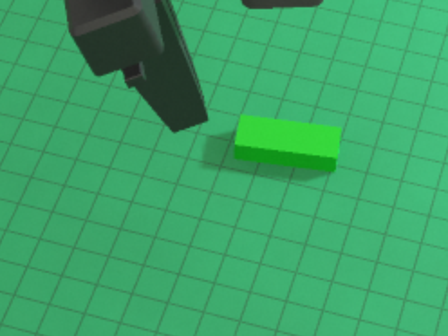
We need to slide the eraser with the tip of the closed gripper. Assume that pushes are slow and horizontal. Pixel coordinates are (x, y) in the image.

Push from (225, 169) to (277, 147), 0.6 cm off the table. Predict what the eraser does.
It slides, and turns clockwise by about 30° (seen from above).
